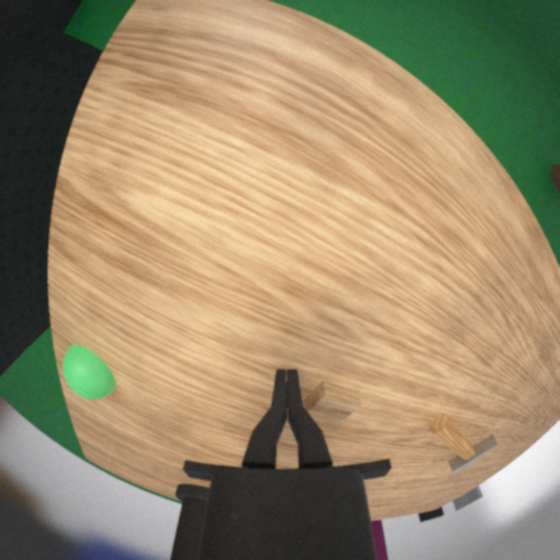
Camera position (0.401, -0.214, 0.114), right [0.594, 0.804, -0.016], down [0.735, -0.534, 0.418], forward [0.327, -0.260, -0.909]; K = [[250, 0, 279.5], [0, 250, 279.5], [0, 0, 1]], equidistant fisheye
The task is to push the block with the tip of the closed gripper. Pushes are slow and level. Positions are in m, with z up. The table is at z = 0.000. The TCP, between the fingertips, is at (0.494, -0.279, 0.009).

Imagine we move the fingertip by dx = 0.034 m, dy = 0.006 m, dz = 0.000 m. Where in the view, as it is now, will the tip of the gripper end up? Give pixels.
(323, 400)

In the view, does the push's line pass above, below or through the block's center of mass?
Through it

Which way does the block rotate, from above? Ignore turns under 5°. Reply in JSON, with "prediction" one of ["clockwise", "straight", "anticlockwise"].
{"prediction": "straight"}
